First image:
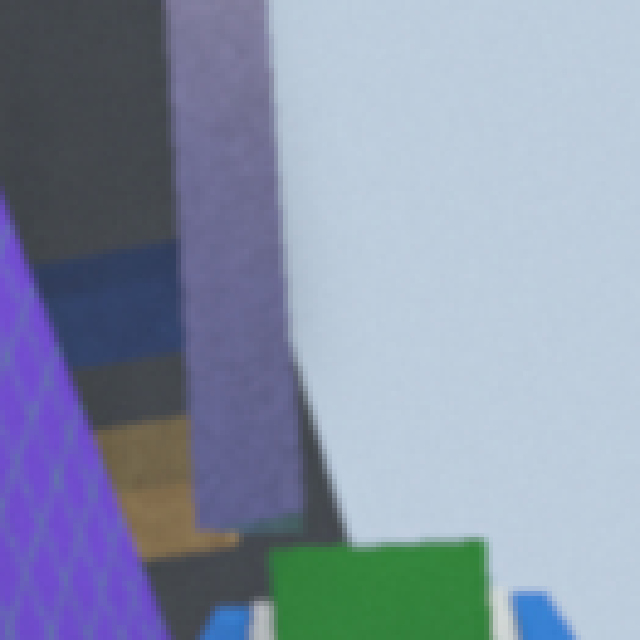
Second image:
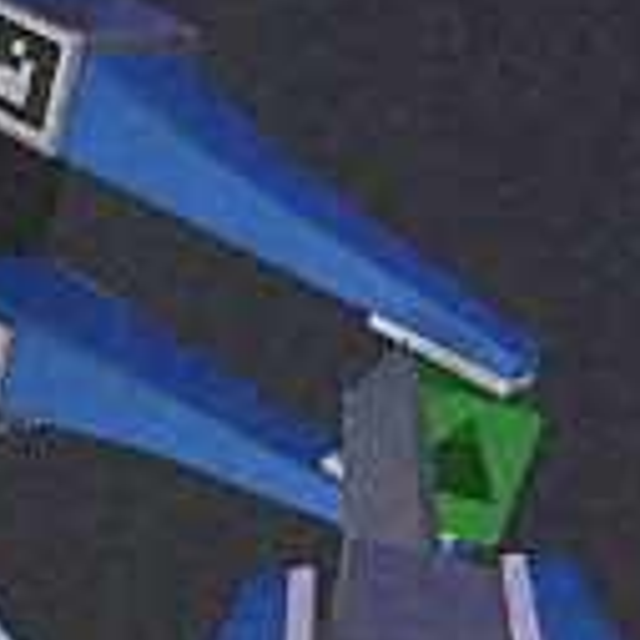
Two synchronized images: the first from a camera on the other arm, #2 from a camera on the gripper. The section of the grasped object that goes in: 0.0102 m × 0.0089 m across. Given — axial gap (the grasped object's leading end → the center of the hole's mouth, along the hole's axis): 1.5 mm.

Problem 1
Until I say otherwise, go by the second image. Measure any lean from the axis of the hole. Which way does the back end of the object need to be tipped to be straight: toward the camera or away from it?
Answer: The back end needs to be tipped away from the camera.
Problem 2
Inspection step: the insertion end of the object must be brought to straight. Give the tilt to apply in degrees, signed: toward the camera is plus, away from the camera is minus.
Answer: 2°
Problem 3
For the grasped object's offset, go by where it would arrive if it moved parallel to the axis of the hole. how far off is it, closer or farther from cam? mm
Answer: closer, 13 mm
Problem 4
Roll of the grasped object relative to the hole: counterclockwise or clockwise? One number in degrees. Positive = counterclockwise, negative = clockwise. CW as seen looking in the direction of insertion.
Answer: 3
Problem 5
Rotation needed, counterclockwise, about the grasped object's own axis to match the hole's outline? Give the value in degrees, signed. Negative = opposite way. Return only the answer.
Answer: -3
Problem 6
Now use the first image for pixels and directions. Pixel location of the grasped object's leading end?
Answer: (267, 525)
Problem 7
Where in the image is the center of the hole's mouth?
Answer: (379, 562)
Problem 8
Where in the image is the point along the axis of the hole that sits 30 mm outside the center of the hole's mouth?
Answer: (360, 243)
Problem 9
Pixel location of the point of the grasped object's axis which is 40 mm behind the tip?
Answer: (238, 76)
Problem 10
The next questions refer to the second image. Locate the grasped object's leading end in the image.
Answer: (392, 383)
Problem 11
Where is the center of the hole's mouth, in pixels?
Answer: (454, 466)
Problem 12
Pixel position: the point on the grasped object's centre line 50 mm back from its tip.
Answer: (404, 588)
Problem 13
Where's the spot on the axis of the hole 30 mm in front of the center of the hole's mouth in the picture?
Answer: (479, 594)
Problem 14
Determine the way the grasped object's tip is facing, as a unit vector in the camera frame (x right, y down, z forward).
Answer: [-0.01, -0.36, 0.93]
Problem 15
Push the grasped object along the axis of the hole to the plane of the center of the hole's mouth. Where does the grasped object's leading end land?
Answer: (392, 378)
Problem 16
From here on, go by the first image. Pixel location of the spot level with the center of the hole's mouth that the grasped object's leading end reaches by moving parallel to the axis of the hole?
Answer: (268, 543)
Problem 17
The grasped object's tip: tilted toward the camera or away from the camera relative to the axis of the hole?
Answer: away
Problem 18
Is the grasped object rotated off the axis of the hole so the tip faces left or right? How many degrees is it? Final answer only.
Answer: right, 1°
